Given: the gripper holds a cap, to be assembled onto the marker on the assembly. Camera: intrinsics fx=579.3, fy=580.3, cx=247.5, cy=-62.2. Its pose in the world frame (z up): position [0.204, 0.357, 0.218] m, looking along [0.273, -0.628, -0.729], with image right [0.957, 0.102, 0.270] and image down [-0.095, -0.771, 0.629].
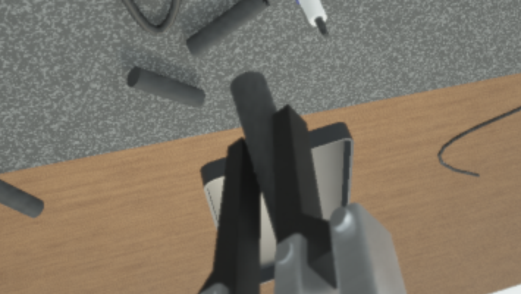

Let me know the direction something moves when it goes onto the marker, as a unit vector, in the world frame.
[0.00, 0.00, -1.00]

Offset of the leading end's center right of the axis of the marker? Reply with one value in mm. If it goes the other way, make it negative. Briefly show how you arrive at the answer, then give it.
Leading end at (247, 82), marker at (326, 35)
Gap along the axis ≈ 14.1 mm
Pushed straight on, it lands at (236, 49)
Its miss has a component of 88.2 px left
Scale that way ≈ 2.82 px/mm
Offset = 88.2 / 2.82 = 31.3 mm
Answer: -31.3

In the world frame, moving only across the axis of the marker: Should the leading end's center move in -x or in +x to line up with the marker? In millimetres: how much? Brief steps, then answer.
Move right ≈ 31.3 mm, along [0.92, 0.38, 0.00]
Move away from the camera ≈ 12.6 mm, along [0.38, -0.92, 0.00]
x: 31.3 × 0.92 + 12.6 × 0.38 = 33.6 mm
Answer: +x, 33.6 mm

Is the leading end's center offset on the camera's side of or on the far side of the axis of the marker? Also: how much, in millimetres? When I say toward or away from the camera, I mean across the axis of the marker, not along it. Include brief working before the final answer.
Leading end at (247, 82), marker at (326, 35)
Gap along the axis ≈ 14.1 mm
Pushed straight on, it lands at (236, 49)
Its miss has a component of 21.4 px towards the camera
Scale that way ≈ 1.69 px/mm
Offset = 21.4 / 1.69 = 12.7 mm
Answer: Camera's side, 12.7 mm

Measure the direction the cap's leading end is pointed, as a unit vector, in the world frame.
[0.00, 0.00, -1.00]
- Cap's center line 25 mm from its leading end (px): (270, 150)
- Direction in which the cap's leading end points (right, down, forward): [-0.27, -0.63, 0.73]
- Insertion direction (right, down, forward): [-0.27, -0.63, 0.73]
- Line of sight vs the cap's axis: 56°
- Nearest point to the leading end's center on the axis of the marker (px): (341, 66)
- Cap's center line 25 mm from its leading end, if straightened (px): (270, 150)
